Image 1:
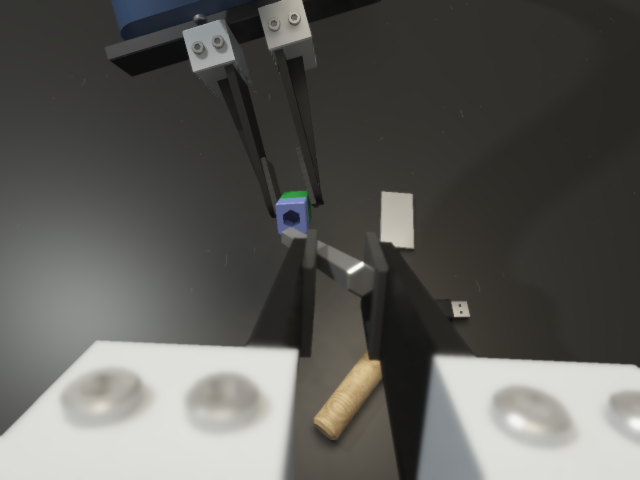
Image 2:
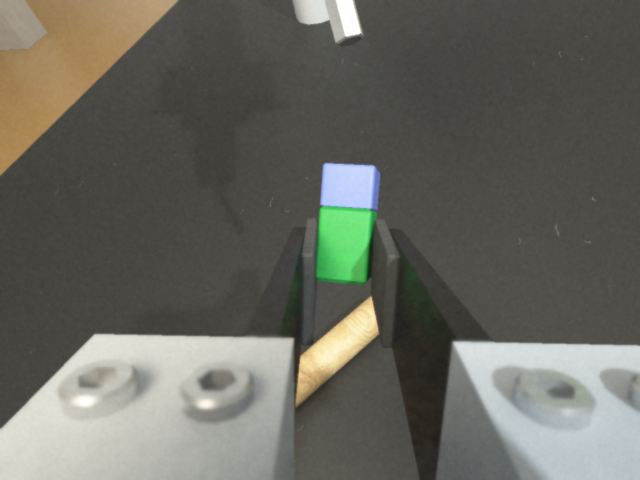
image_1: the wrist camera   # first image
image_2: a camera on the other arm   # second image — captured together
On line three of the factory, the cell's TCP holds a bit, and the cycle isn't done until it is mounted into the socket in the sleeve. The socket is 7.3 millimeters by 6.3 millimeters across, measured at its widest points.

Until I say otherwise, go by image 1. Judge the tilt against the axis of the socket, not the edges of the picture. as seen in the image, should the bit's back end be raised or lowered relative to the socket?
it should be lowered.

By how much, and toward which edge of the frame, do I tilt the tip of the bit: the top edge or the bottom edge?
8° toward the top edge

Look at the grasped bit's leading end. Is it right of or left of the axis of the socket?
Right

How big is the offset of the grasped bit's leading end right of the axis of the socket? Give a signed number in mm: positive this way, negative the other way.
2.6

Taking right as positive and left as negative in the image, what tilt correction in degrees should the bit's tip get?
18°

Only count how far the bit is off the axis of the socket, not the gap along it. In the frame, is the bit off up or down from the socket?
up

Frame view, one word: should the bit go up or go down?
down

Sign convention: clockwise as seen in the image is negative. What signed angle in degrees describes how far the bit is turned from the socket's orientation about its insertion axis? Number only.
-6

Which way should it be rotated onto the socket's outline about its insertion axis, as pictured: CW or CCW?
CCW
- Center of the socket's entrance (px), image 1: (291, 218)
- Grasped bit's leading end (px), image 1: (290, 237)
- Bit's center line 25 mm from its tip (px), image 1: (309, 248)
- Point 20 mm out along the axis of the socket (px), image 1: (284, 233)
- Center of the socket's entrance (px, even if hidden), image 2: (352, 167)
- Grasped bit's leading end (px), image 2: (350, 41)
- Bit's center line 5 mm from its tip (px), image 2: (344, 18)
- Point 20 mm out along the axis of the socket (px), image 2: (360, 76)
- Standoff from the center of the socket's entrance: 27.2 mm
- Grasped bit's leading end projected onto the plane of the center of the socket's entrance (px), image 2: (340, 166)
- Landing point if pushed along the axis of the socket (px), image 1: (298, 216)
